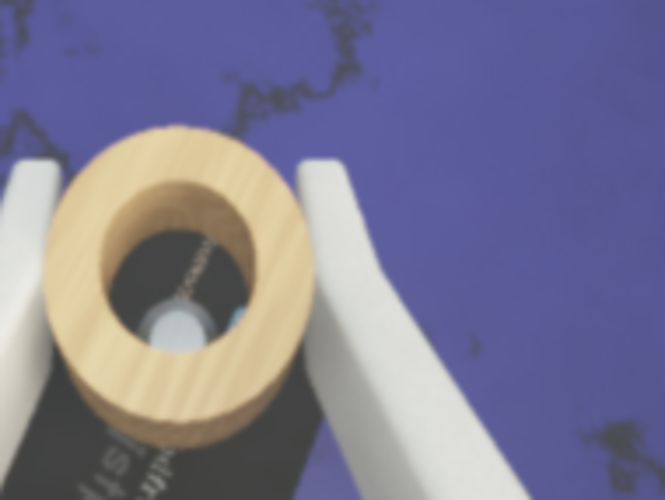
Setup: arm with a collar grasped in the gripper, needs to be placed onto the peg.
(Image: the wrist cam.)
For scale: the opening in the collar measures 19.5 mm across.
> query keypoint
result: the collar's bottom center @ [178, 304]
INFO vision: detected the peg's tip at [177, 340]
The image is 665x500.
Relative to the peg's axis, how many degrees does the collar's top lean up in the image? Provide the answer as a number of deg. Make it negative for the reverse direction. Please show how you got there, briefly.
Bottom at [178, 304]
10 mm back along its center line: [178, 283]
If it were straight, that would be at [178, 283]
The difference has a component of 0.1 px down in the image
At about 8.47 px/mm, that's 0.1 / 8.47 = 0.0 mm
Its top leans asin(0.0 / 10) = 0° that way
Answer: 0
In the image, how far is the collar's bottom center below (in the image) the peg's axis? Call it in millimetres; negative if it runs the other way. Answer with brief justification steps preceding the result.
Bottom at [178, 304], peg at [177, 340]
Gap along the axis ≈ 2.6 mm
Pushed straight on, it lands at [178, 308]
Its miss has a component of 32.0 px up in the image
Scale that way ≈ 8.18 px/mm
Offset = 32.0 / 8.18 = 3.9 mm
Answer: -3.9
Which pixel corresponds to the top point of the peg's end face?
[177, 311]
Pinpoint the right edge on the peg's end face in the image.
[204, 340]
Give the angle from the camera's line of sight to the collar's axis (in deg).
13 degrees
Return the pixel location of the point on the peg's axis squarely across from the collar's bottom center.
[177, 336]
